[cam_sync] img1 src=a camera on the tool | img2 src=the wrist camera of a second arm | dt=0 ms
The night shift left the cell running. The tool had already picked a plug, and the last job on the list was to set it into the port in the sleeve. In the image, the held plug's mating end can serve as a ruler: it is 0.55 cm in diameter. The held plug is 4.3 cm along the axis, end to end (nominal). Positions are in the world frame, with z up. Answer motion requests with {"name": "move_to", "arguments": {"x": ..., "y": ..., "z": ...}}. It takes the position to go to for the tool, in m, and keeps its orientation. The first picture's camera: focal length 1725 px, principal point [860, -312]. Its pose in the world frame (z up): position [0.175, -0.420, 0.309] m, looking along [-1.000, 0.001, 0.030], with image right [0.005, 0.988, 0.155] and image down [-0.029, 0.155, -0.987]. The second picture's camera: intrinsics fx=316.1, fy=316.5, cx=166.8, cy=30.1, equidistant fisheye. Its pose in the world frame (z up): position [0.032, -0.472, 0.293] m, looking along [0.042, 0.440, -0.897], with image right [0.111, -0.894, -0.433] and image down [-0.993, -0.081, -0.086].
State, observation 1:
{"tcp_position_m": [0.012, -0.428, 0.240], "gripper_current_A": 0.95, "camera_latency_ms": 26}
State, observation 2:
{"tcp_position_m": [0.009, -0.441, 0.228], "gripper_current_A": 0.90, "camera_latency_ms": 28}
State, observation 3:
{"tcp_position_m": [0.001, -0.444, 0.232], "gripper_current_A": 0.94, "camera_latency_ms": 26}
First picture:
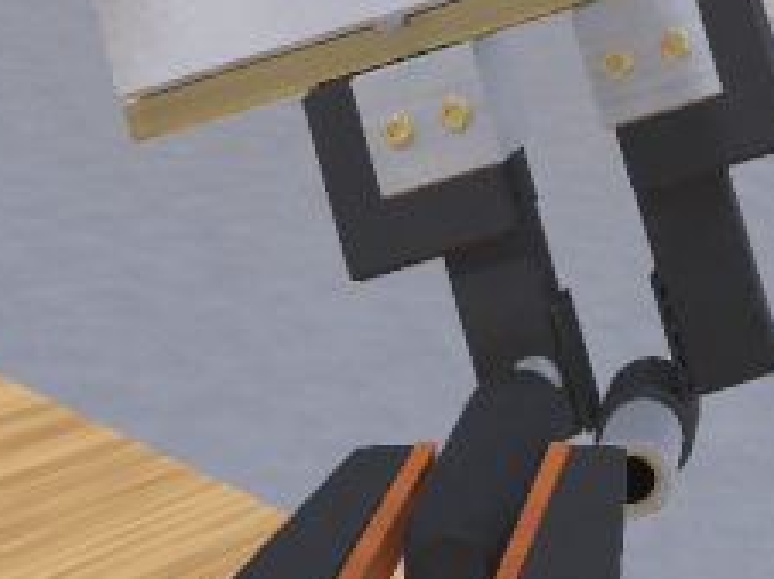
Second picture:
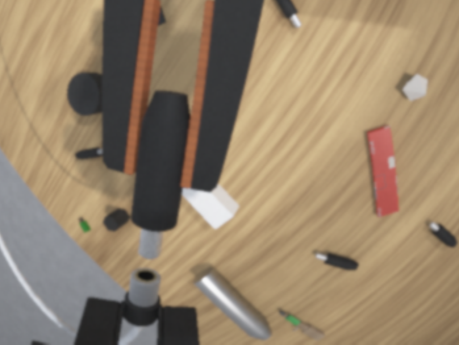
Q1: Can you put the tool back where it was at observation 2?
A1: {"name": "move_to", "arguments": {"x": 0.009, "y": -0.441, "z": 0.228}}
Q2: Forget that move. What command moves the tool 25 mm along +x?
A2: {"name": "move_to", "arguments": {"x": 0.026, "y": -0.444, "z": 0.232}}
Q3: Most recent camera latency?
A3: 26 ms
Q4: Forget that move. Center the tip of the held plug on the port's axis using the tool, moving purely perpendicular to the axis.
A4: {"name": "move_to", "arguments": {"x": 0.000, "y": -0.433, "z": 0.208}}
